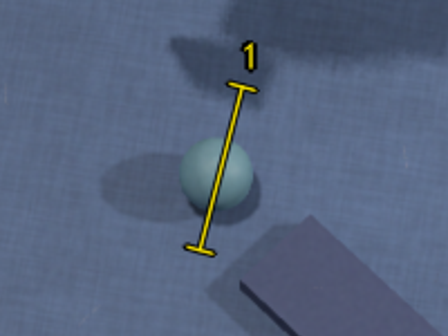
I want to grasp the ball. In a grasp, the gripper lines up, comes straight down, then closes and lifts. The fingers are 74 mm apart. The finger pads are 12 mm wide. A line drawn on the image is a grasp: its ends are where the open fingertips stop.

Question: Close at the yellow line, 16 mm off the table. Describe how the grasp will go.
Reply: It's held firmly, and lifts cleanly.
